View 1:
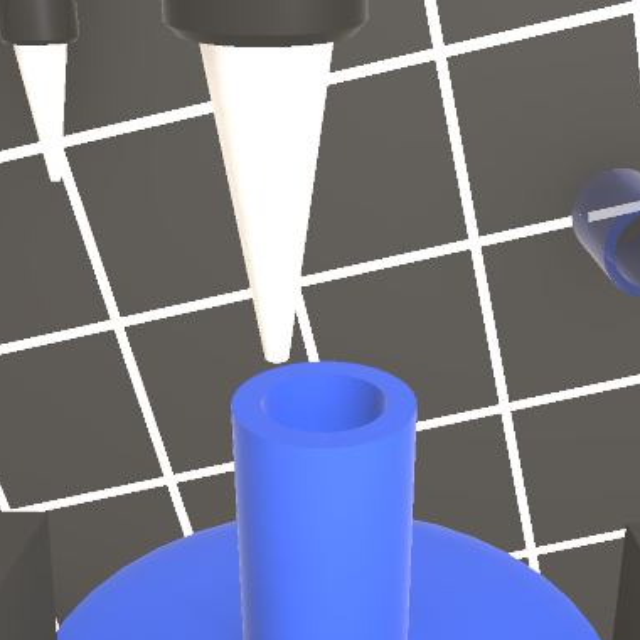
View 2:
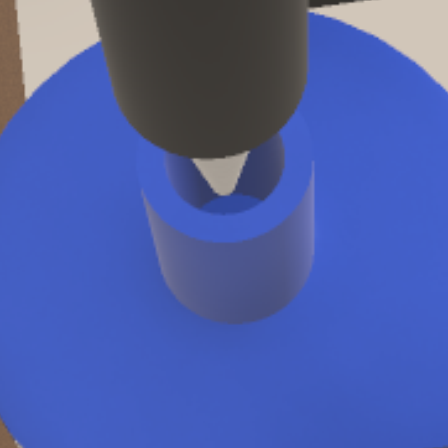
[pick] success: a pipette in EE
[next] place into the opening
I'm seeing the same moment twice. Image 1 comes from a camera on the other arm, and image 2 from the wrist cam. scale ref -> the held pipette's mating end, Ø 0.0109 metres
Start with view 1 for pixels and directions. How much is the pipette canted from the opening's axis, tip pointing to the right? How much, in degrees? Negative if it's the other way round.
0
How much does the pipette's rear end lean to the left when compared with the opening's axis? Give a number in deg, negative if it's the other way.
0
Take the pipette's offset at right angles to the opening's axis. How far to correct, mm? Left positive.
-4.3 mm
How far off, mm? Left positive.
4.3 mm
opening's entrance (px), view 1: [324, 401]
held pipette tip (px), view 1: [277, 357]
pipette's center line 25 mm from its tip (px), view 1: [267, 79]
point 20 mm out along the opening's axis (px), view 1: [322, 194]
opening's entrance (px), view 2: [224, 157]
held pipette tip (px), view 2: [223, 184]
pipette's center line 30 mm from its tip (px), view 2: [208, 64]
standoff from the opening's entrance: 4.4 mm
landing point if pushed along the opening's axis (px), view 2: [225, 199]
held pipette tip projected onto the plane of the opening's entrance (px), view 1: [278, 400]
